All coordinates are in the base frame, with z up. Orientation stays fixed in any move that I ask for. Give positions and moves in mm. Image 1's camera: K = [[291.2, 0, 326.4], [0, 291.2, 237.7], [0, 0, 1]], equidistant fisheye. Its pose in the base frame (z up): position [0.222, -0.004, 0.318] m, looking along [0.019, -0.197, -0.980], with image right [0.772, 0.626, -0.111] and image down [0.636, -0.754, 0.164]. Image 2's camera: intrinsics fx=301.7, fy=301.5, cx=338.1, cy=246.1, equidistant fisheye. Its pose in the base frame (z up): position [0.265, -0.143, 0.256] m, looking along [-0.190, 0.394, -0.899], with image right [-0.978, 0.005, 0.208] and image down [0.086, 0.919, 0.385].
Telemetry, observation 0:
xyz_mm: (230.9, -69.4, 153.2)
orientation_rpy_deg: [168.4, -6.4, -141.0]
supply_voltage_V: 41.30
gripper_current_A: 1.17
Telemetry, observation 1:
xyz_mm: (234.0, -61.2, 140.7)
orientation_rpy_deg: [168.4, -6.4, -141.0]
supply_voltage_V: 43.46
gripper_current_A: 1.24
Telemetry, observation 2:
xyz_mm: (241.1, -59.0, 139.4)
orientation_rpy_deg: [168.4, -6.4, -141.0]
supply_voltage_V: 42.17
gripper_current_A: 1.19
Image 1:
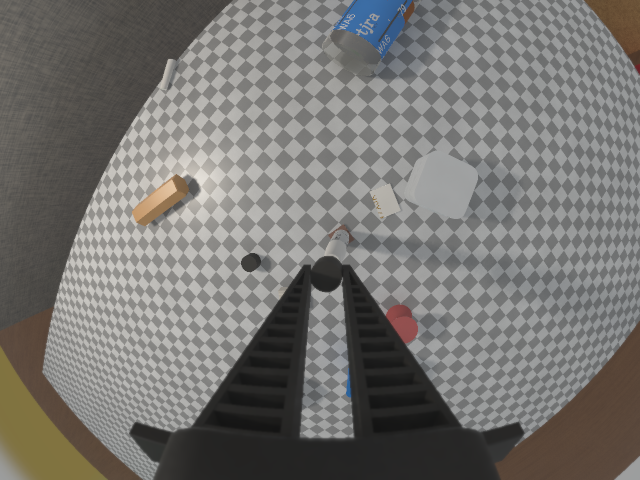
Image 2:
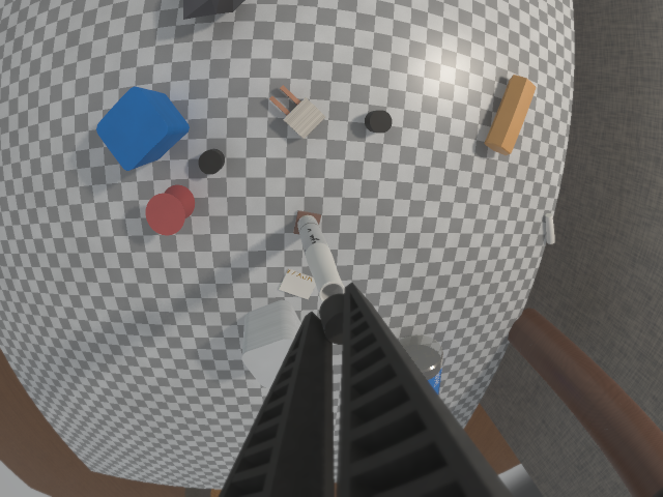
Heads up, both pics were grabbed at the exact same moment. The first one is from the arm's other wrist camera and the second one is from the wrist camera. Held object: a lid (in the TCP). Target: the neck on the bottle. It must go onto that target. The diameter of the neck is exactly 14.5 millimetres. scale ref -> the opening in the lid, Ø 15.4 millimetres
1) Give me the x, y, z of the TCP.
(241.1, -59.0, 139.4)

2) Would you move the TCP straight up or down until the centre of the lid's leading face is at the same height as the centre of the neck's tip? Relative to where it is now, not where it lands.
(0.0, 0.0, -16.2)
